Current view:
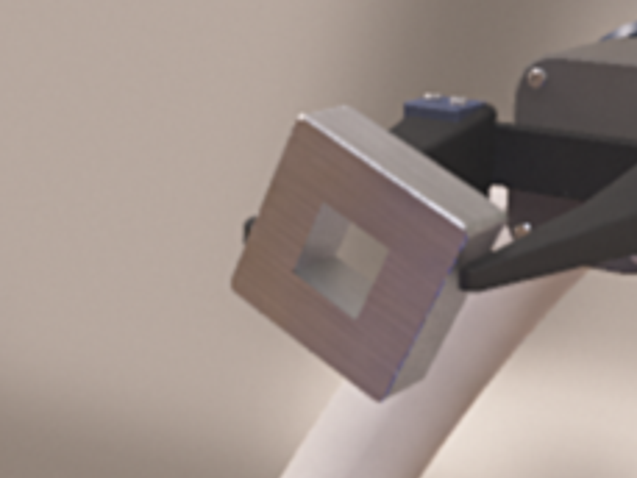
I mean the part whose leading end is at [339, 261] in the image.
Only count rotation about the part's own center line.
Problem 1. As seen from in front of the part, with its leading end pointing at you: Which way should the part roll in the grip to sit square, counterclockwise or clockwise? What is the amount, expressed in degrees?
24 degrees counterclockwise
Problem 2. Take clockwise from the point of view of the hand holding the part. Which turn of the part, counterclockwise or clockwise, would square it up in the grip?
clockwise
